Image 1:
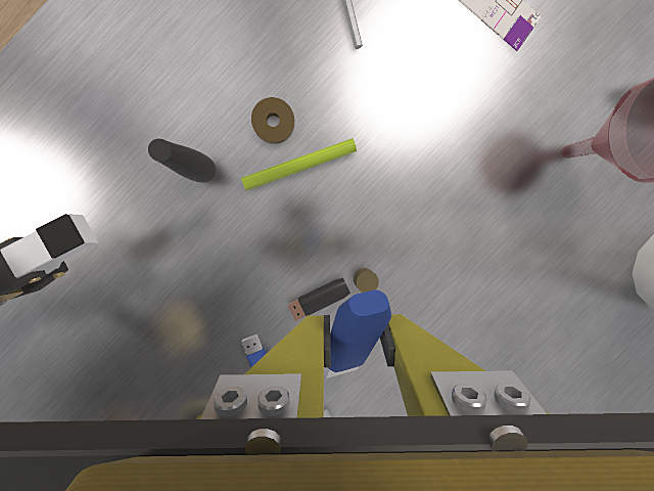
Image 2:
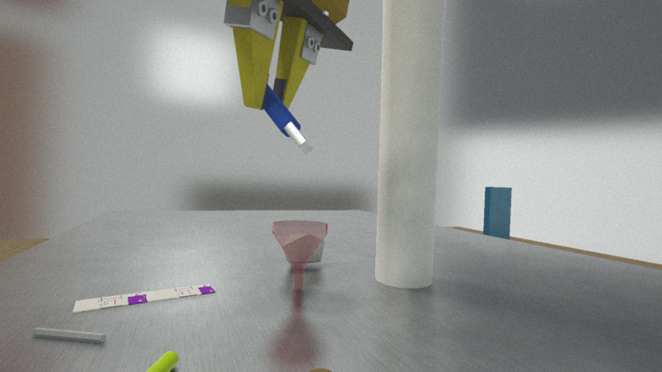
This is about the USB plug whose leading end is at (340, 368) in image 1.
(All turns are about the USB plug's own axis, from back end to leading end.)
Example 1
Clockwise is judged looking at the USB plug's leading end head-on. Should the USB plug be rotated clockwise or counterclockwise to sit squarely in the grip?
counterclockwise
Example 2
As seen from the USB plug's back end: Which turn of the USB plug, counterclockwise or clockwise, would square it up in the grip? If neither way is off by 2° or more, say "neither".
clockwise
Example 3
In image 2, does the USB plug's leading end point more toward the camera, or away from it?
toward
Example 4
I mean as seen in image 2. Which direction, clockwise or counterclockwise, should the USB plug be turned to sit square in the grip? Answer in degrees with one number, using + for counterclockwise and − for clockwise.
16.6
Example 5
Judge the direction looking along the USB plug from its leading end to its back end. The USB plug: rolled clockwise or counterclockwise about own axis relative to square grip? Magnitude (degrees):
16.6° clockwise
